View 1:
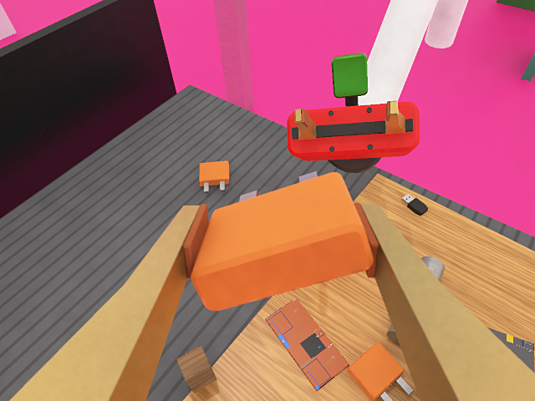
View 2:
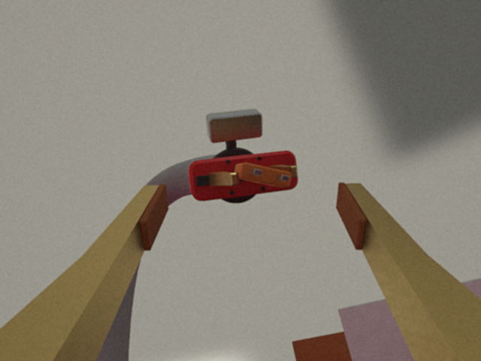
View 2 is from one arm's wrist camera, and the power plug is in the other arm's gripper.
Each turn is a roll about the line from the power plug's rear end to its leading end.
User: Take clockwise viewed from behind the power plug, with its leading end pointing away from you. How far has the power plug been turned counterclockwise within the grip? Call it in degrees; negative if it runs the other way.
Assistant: 19
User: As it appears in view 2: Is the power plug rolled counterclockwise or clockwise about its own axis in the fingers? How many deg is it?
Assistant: 19° clockwise
